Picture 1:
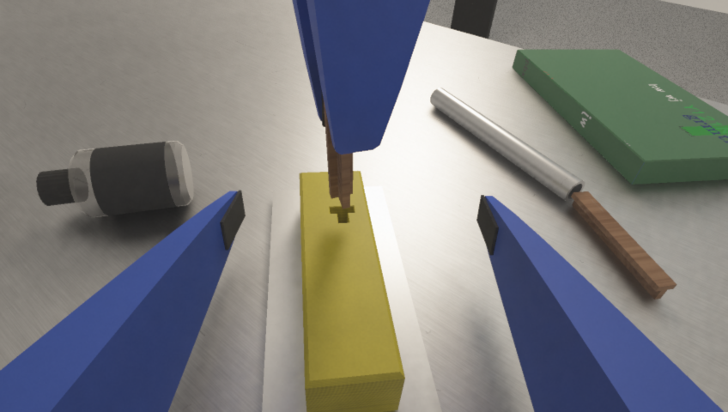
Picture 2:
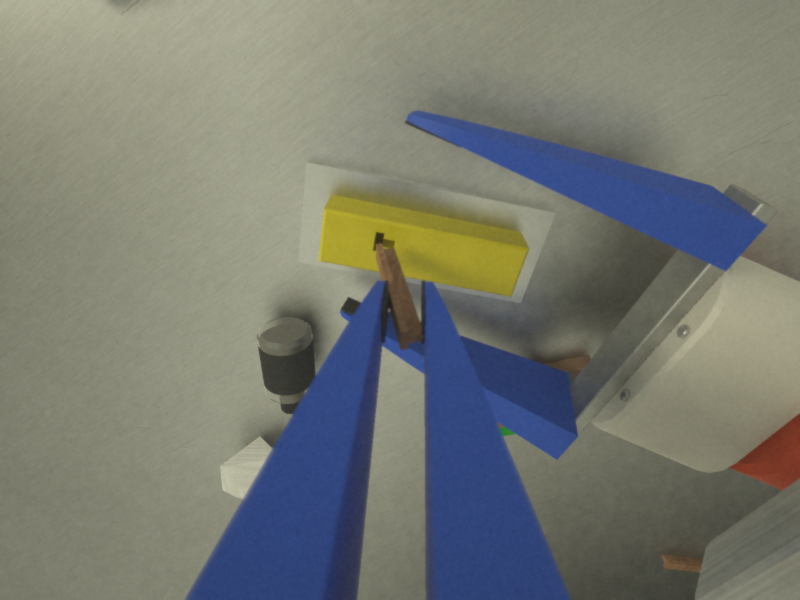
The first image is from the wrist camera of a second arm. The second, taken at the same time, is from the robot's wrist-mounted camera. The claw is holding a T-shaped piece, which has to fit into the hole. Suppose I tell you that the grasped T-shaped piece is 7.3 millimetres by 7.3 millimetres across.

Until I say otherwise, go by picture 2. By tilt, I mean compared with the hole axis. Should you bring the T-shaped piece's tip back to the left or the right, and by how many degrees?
The right, 14°
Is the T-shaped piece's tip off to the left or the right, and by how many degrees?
The left, 14°
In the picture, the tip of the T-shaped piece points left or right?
left
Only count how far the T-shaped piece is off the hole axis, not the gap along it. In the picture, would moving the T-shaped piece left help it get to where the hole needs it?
Yes
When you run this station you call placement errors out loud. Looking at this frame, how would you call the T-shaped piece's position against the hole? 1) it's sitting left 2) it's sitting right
2
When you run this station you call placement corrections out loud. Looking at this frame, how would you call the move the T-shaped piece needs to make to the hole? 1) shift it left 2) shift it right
1
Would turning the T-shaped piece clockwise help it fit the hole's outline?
Yes.
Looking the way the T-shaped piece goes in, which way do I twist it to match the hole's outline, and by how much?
Clockwise, 11°
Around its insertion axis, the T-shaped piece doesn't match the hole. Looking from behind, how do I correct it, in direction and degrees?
Clockwise by 11°
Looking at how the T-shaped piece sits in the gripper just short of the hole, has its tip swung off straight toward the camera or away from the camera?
Its tip has swung 3° toward the camera.
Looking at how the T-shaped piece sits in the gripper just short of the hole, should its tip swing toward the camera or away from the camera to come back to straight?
Its tip should swing 3° away from the camera.
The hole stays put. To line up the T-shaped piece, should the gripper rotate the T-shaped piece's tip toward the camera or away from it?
Rotate the tip 3° away from the camera.
